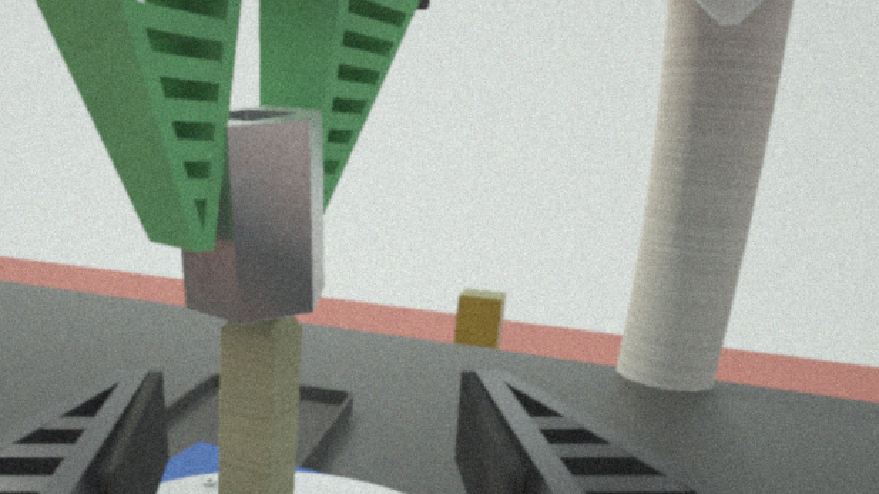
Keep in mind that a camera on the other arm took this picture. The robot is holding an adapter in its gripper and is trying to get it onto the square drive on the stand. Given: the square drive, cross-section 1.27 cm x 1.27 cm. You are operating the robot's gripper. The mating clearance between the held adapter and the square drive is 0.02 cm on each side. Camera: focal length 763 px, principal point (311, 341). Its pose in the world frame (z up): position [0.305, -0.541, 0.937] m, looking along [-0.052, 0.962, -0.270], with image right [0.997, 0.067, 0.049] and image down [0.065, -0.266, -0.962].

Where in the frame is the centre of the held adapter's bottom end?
(257, 298)
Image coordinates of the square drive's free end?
(262, 317)
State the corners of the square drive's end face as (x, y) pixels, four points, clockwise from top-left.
(226, 318), (253, 308), (297, 316), (272, 326)
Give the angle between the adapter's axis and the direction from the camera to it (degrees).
70
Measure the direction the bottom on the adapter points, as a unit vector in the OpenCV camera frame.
[0.02, 0.92, 0.40]
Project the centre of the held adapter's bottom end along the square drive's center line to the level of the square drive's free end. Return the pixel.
(256, 319)
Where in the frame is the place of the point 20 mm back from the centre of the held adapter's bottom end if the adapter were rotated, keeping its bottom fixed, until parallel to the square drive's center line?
(260, 196)
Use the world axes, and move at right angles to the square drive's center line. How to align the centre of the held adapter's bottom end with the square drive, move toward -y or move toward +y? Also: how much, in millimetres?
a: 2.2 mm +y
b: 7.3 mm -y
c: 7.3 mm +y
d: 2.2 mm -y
a
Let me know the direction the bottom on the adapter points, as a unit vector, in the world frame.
[0.06, 0.14, -0.99]
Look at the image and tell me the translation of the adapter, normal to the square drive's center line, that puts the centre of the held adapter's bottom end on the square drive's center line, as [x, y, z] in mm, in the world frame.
[0.9, 2.2, 0.0]
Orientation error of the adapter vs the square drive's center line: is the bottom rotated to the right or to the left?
right
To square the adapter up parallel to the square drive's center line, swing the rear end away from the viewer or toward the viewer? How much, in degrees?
8° away
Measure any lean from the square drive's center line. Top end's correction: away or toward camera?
away
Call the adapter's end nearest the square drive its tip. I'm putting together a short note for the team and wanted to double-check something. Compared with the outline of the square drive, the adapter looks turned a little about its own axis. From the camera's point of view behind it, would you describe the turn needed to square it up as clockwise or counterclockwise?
Counterclockwise
